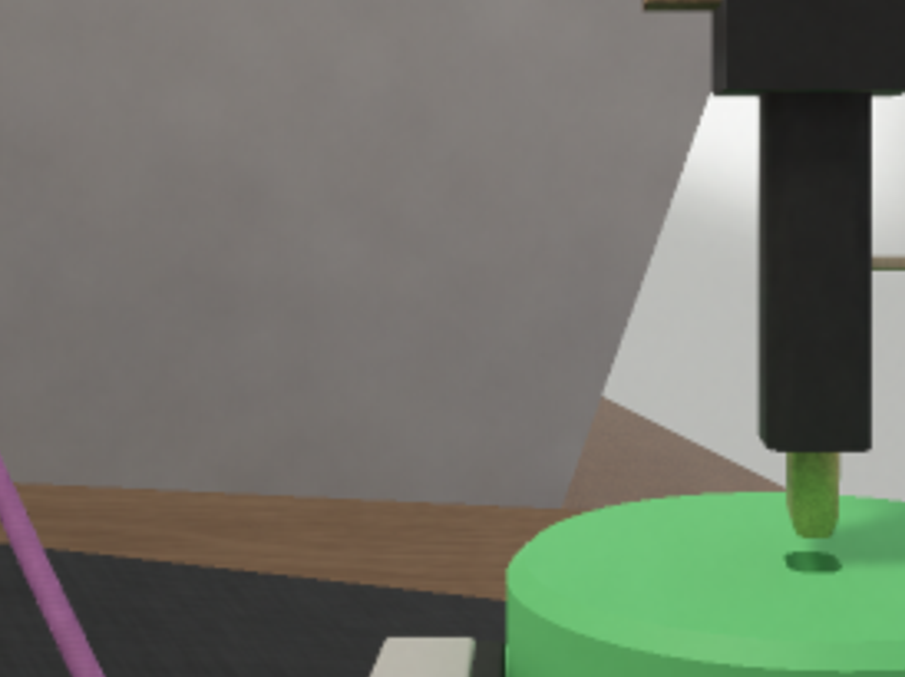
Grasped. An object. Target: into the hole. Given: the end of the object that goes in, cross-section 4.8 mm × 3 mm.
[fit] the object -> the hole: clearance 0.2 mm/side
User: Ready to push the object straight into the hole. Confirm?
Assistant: Yes. It's lined up and straight, so push it straight in.
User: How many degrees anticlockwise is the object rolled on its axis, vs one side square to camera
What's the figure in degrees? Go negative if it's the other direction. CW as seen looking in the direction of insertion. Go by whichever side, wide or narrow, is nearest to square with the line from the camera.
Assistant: +8
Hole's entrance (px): [812, 562]
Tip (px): [812, 531]
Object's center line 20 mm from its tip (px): [813, 203]
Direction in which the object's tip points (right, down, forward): [0.00, 1.00, -0.01]
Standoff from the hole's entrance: 1.8 mm
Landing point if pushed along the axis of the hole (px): [812, 561]
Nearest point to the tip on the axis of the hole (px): [812, 532]
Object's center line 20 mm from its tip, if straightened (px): [812, 203]
